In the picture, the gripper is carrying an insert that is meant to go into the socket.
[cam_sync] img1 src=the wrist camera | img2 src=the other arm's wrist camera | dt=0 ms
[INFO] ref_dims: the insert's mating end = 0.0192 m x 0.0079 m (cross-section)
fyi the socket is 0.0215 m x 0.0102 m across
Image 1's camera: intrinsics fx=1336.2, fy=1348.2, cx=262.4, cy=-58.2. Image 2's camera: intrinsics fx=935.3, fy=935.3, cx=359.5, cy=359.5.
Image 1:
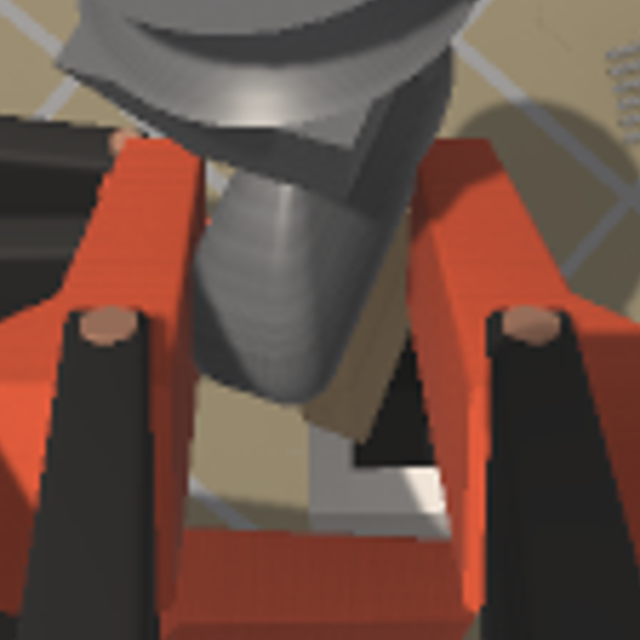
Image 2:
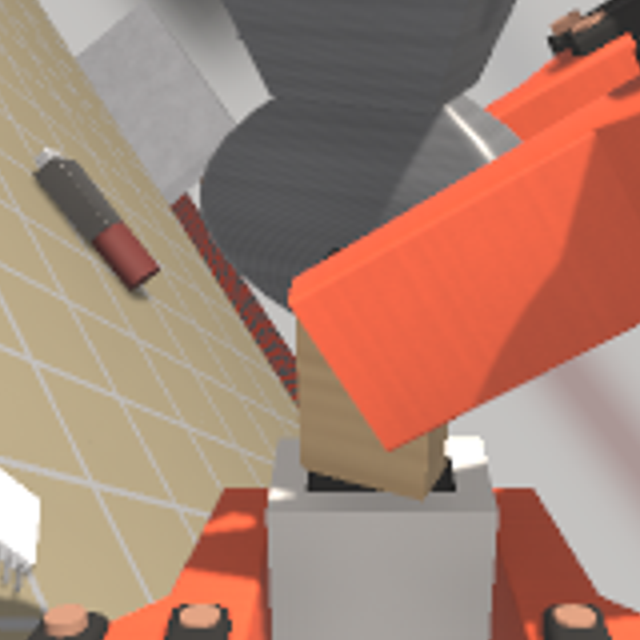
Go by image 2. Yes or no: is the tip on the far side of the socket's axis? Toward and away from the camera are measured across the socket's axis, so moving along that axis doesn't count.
No

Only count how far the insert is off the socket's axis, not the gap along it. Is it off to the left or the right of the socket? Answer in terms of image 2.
left

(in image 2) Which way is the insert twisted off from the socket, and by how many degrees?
Clockwise, 24°

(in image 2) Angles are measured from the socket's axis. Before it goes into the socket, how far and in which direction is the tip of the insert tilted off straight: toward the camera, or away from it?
5° away from the camera

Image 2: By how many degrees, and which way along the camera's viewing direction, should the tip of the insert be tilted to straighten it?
5° toward the camera

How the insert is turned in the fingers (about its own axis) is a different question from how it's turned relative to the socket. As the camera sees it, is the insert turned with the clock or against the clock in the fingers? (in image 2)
with
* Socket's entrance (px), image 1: (389, 382)
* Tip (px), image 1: (363, 365)
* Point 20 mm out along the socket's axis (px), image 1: (388, 299)
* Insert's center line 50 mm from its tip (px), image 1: (315, 122)
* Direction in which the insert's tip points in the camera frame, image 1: [0.15, 0.70, 0.70]
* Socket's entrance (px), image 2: (380, 472)
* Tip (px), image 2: (372, 470)
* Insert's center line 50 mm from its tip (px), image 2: (375, 123)
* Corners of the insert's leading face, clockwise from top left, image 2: (327, 442), (441, 472), (422, 501), (304, 469)
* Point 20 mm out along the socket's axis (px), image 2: (382, 348)
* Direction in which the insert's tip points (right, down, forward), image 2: [0.00, 0.87, 0.49]
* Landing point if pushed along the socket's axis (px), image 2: (372, 483)
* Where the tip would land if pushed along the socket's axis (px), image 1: (363, 374)

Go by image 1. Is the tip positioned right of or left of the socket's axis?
Left

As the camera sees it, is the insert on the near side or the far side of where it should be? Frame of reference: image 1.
the far side
